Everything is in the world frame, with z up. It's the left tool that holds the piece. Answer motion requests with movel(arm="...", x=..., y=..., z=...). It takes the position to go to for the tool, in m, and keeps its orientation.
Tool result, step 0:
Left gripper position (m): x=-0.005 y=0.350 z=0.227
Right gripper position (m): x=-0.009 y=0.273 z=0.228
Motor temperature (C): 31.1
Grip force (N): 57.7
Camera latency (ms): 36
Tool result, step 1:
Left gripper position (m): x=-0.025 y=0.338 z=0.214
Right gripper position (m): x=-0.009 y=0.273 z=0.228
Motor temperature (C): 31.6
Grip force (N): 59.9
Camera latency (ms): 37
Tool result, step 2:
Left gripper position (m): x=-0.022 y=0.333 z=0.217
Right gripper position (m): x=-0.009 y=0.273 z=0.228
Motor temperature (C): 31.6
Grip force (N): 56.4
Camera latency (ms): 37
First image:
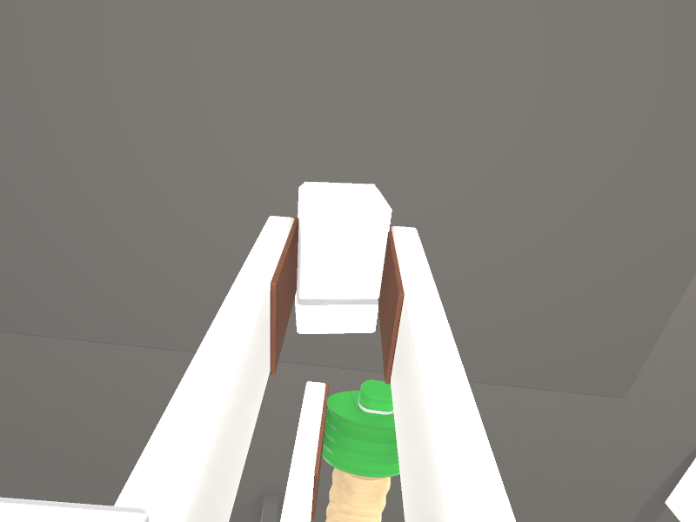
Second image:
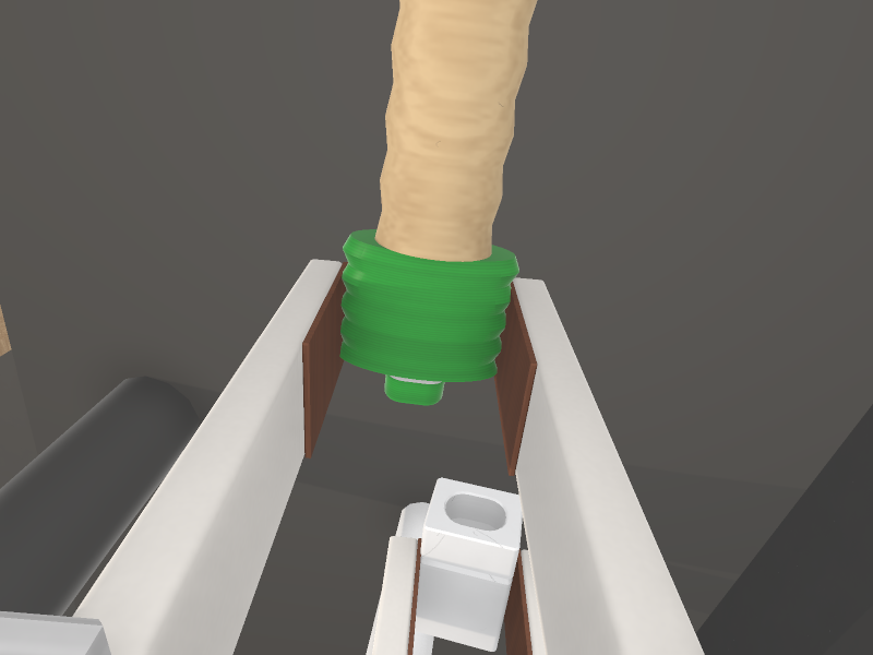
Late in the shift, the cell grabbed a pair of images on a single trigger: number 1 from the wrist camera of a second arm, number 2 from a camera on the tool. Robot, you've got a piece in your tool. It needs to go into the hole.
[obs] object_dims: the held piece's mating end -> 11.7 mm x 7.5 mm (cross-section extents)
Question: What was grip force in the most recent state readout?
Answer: 56.4 N
